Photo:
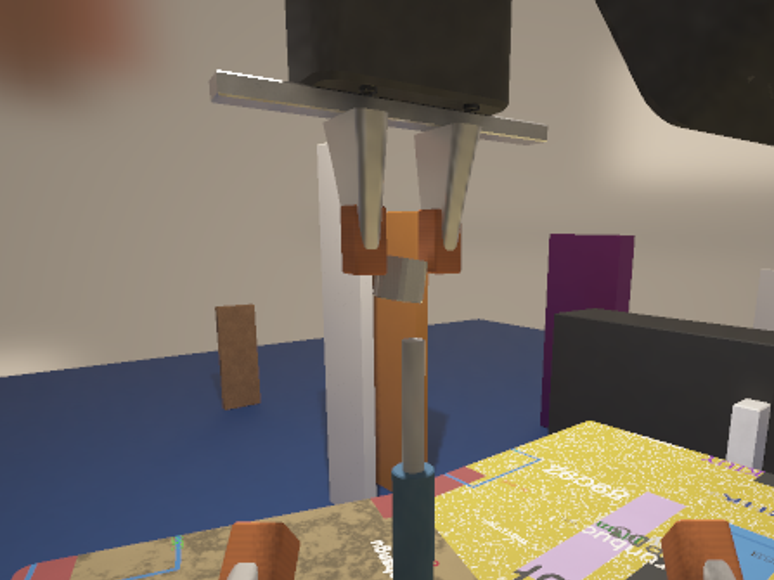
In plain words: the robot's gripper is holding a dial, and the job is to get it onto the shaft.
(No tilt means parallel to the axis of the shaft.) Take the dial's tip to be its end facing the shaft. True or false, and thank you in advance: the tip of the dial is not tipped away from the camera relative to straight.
True
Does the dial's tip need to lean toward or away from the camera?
It needs to lean away from the camera.
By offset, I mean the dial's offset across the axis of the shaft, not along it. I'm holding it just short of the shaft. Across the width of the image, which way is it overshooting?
To the left.
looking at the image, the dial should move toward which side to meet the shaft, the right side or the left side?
the right side
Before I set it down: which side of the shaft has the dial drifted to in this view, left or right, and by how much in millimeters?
Left, 5 millimeters
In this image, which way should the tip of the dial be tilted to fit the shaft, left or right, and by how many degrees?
Right, 8 degrees
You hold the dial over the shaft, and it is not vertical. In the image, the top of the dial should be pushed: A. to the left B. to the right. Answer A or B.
A
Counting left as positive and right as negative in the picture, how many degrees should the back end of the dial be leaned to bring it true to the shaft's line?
8°
